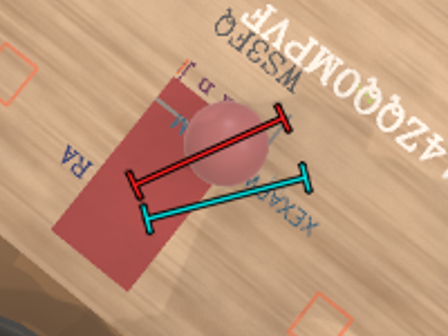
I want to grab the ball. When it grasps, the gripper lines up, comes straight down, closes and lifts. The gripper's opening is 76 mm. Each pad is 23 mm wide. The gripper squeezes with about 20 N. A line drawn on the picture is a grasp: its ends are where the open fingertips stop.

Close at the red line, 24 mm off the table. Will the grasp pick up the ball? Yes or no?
Yes
